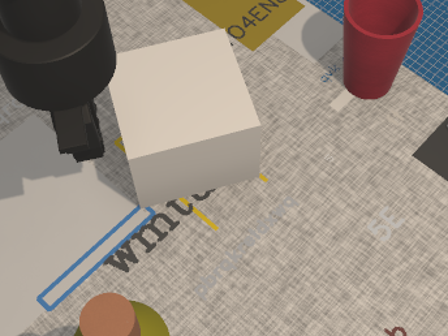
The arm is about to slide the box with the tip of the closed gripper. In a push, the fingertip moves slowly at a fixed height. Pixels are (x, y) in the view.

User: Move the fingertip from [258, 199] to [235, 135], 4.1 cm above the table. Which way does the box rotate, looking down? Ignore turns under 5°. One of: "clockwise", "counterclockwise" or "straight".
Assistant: counterclockwise
